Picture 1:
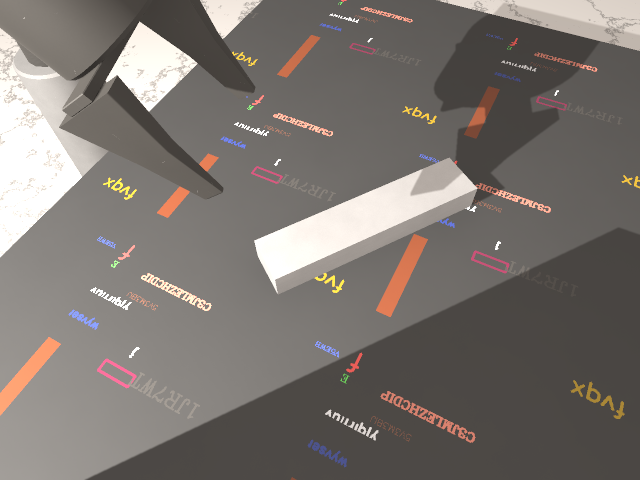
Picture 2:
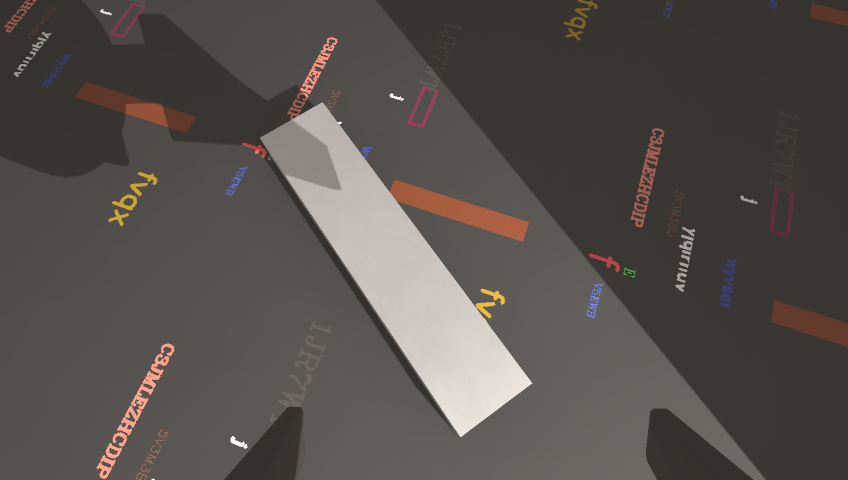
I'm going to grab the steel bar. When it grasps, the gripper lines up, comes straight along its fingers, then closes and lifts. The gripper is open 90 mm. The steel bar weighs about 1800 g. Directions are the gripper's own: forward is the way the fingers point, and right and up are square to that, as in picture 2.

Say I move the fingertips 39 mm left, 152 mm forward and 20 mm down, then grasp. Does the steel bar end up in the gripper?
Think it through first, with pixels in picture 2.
Open fingertips: [304, 298] and [464, 297]
Their height above the table: 9 mm
Way in: a finger hits the steel bar at [467, 326].
Answer: No

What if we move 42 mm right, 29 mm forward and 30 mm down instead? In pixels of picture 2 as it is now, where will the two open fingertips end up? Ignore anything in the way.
[457, 457] and [732, 459]
